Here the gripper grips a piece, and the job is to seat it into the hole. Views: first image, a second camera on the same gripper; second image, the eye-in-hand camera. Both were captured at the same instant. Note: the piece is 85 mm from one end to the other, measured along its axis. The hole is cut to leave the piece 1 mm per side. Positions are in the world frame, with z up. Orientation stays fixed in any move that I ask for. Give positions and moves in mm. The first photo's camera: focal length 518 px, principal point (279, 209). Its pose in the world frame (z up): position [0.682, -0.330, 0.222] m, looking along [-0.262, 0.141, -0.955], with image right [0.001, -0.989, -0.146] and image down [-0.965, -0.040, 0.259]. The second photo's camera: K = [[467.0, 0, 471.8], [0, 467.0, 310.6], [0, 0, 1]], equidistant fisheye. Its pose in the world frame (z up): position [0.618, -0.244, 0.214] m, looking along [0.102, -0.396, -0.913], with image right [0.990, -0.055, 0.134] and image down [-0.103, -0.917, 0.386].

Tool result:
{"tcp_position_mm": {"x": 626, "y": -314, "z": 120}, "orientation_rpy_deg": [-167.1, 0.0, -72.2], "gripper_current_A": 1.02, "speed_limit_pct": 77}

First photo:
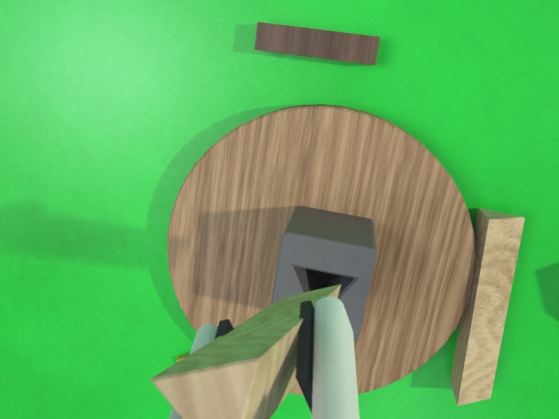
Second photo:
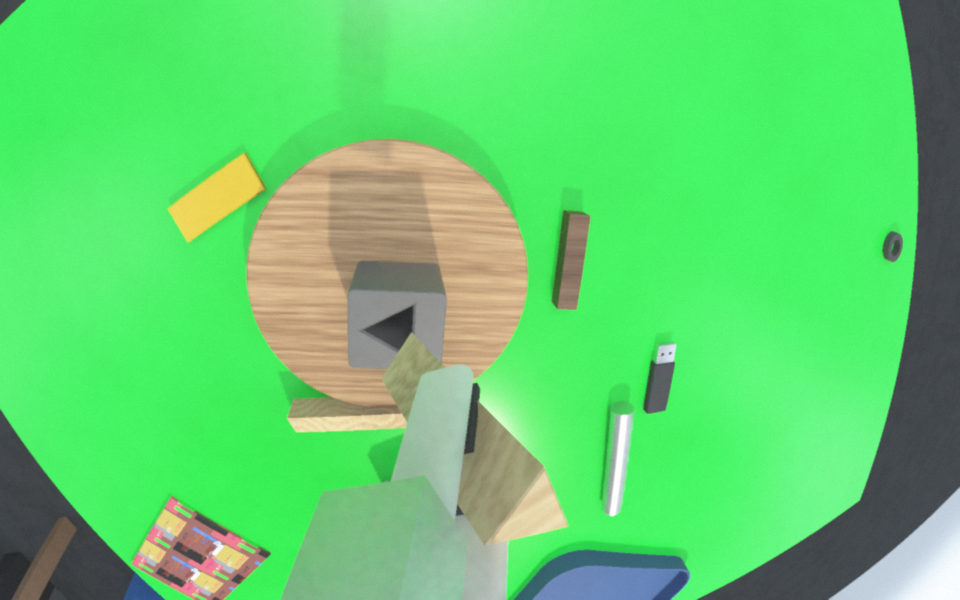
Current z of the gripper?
120 mm
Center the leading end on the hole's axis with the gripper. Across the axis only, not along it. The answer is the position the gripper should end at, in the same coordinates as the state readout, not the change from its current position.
{"x": 621, "y": -314, "z": 120}
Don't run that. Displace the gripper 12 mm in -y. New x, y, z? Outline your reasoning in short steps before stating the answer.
Now at {"x": 626, "y": -314, "z": 120}
Move by {"x": 0, "y": -12, "z": 0}
x: 626 + 0 = 626
y: -314 - 12 = -326
z: 120 + 0 = 120
So: {"x": 626, "y": -326, "z": 120}
